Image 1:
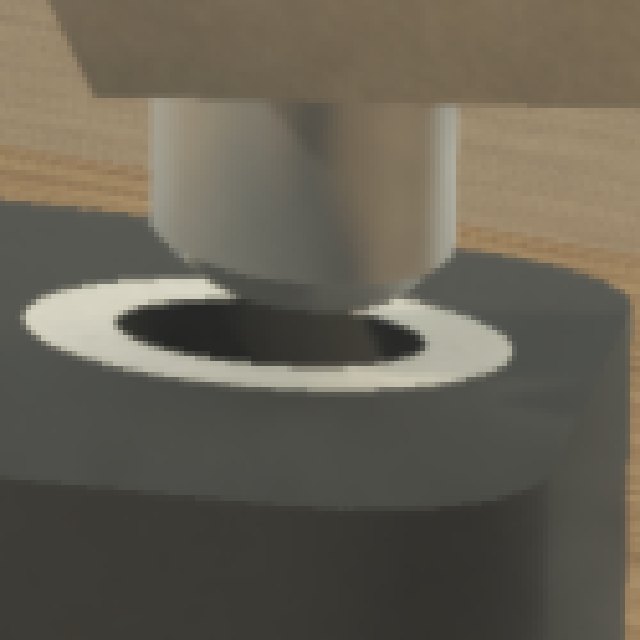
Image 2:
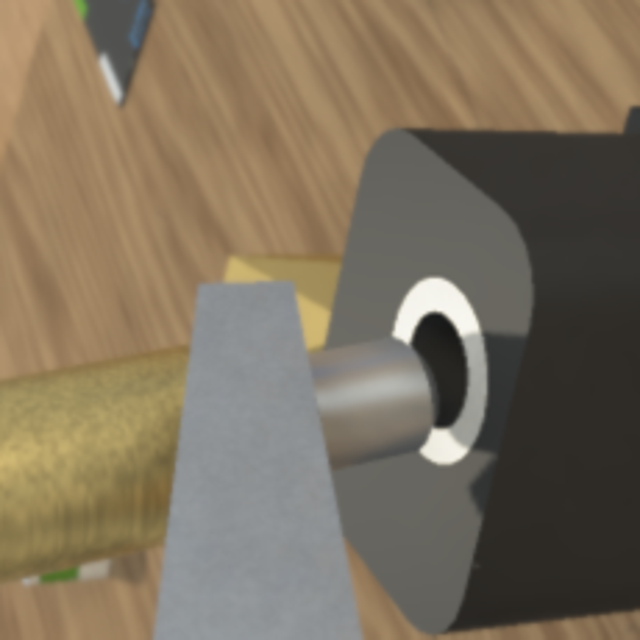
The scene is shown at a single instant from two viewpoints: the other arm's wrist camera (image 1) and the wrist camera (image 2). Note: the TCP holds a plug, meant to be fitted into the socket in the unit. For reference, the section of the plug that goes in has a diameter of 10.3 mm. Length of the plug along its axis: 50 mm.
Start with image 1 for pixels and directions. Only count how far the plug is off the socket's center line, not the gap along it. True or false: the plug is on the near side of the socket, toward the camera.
True
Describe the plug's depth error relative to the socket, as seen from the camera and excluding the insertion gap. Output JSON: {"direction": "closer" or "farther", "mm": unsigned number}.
{"direction": "closer", "mm": 1.5}
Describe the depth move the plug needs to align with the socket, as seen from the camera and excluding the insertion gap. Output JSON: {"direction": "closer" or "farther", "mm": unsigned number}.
{"direction": "farther", "mm": 1.5}
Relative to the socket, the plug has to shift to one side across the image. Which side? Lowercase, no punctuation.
left
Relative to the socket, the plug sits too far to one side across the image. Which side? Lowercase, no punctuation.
right
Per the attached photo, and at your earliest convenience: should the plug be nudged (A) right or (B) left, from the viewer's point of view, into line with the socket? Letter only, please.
B
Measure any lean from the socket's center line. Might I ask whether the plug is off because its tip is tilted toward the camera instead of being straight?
No
